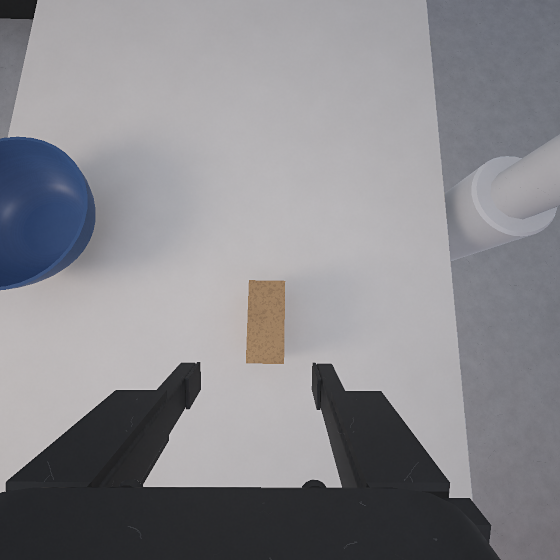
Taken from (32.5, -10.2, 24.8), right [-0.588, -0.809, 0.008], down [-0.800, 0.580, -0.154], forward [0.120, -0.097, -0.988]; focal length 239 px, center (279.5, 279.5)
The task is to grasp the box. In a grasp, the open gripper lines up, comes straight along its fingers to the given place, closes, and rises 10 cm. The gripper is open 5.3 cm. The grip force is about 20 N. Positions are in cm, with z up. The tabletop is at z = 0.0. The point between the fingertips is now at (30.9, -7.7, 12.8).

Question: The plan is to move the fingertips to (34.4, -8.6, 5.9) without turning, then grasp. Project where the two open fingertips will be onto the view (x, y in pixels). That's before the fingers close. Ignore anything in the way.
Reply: (214, 310) and (281, 310)

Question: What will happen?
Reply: The fingers miss it, and close on air.
